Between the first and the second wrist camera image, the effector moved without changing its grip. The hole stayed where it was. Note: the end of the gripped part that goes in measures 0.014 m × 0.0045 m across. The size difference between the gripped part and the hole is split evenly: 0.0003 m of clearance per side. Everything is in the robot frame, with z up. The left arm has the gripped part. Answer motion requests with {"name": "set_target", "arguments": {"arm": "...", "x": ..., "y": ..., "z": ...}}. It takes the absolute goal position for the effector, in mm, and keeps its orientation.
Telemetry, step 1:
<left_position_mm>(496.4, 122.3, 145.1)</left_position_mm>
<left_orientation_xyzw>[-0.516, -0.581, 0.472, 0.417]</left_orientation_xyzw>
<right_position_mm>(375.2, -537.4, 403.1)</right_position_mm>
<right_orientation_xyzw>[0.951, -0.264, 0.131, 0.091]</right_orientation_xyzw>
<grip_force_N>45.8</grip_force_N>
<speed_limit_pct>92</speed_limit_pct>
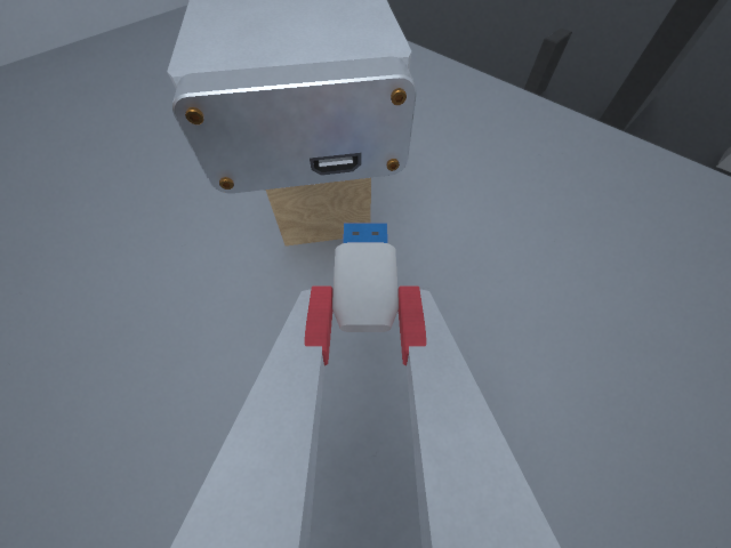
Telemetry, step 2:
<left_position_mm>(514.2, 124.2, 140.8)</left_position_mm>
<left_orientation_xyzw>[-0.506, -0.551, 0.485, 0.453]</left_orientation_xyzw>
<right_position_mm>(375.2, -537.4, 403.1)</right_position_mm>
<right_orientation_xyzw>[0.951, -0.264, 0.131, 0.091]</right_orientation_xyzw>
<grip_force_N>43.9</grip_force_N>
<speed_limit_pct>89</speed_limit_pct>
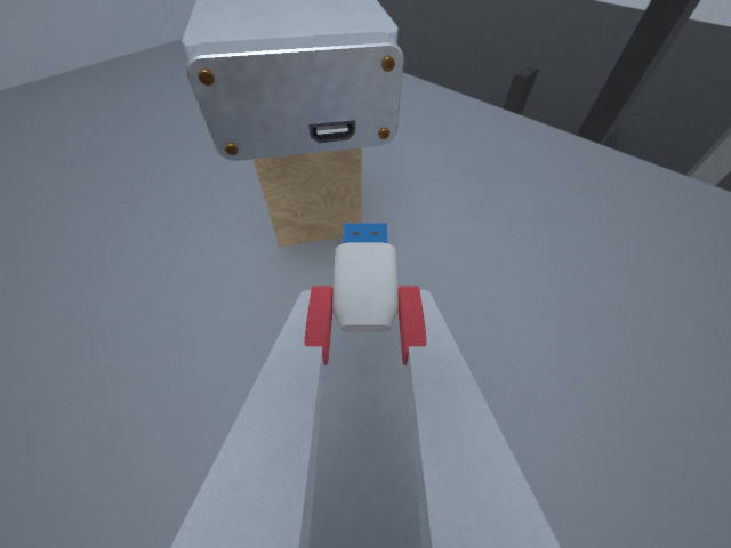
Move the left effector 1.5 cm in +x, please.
{"name": "set_target", "arguments": {"arm": "left", "x": 529.2, "y": 124.2, "z": 140.8}}
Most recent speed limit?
89%
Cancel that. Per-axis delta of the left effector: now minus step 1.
(17.8, 1.9, -4.3)
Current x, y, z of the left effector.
(514.2, 124.2, 140.8)
